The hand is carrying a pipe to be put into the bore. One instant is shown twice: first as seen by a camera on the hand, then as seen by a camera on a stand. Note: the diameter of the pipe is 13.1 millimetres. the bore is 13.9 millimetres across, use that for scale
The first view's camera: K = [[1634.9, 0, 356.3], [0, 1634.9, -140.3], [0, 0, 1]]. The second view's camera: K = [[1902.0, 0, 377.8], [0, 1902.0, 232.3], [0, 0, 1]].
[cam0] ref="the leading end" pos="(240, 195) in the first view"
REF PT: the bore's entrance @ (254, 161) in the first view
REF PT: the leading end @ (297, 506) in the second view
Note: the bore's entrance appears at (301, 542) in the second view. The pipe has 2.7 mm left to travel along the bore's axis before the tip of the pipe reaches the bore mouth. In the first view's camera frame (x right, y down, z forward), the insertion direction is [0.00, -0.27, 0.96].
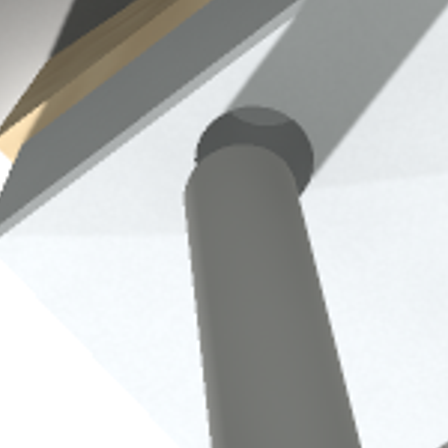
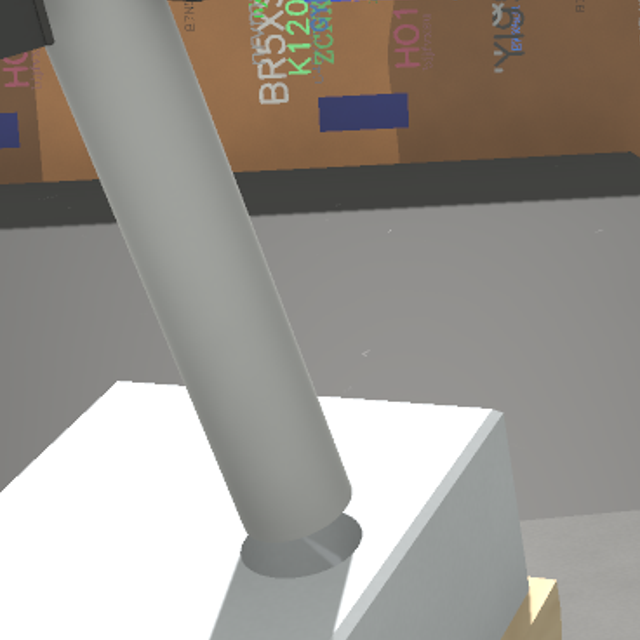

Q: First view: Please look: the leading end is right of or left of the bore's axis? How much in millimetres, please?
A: Left, 1.1 mm
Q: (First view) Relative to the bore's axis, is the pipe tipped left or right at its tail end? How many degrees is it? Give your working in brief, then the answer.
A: Leading end at (240, 195)
30 mm back along its center line: (266, 342)
If it were straight, that would be at (219, 338)
The difference has a component of 47.3 px right
At about 10.19 px/mm, that's 47.3 / 10.19 = 4.6 mm
Its tail end leans asin(4.6 / 30) = 9° that way, so its leading end points left
Final answer: Right, 9°
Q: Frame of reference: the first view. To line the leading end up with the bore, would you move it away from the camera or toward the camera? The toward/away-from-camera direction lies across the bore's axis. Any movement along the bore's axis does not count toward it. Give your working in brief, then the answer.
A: The first view: leading end at (240, 195), bore at (254, 161)
The second view: leading end at (297, 506), bore at (301, 542)
Let g be the gap along the axis, d the offset away from the first view's camera, and s the offset to the right in the first view
s ≈ -1.1 mm
In the first view it looks 4.1 mm out along the axis: 0.44 g + 0.9 d + 0.01 s = 4.1
In the second view it looks 4.1 mm out along the axis: 0.85 g + 0.52 d - 0.1 s = 4.1
Solving: g = 2.7 mm, d = 3.2 mm
Final answer: Toward
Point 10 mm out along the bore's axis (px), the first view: (249, 201)
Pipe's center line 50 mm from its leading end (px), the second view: (143, 118)
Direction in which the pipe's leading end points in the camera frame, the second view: [0.30, 0.85, 0.43]
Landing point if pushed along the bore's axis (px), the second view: (301, 526)
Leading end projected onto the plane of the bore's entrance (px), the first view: (242, 184)
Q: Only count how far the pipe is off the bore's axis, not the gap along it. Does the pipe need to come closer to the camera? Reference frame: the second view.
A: Yes.
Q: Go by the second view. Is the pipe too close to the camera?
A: No.
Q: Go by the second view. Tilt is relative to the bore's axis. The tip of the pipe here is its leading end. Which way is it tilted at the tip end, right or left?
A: right
